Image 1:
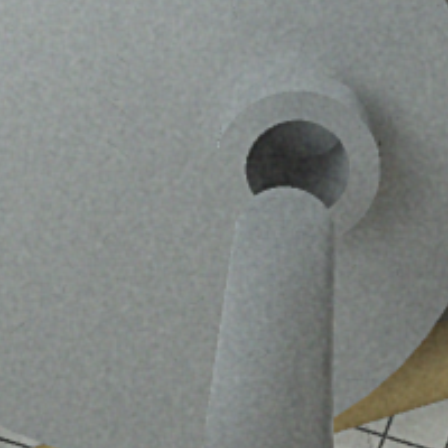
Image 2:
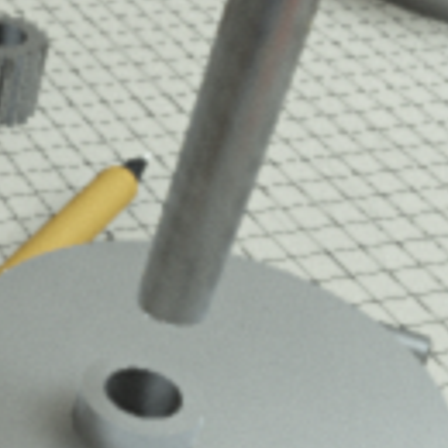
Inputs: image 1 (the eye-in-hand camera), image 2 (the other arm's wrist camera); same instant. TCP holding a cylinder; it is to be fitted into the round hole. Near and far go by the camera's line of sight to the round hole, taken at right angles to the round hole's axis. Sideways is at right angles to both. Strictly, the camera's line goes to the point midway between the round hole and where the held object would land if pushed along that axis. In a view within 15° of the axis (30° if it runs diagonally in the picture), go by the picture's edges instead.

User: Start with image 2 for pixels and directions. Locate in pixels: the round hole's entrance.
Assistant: [143, 393]

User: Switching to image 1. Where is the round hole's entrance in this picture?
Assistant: [297, 169]

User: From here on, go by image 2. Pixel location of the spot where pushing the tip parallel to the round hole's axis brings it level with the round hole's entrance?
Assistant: [144, 388]

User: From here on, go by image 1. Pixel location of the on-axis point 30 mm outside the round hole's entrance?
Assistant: [290, 285]

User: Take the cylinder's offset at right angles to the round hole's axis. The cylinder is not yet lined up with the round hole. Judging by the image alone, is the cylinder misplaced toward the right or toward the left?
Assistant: Toward the left

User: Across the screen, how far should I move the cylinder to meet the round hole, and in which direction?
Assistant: 1 mm to the right

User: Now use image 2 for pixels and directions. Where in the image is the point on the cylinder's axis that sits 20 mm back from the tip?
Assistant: [210, 190]

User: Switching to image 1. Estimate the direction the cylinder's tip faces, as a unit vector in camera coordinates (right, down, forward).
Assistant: [0.00, -0.23, 0.97]

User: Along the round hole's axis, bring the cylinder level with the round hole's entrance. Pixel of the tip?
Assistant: [289, 174]

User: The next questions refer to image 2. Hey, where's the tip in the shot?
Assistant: [171, 306]

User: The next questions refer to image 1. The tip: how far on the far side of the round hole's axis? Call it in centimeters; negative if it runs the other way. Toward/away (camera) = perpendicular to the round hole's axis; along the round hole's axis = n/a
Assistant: 0.1

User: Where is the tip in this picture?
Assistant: [284, 231]

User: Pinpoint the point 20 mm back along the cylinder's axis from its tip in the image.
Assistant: [278, 318]
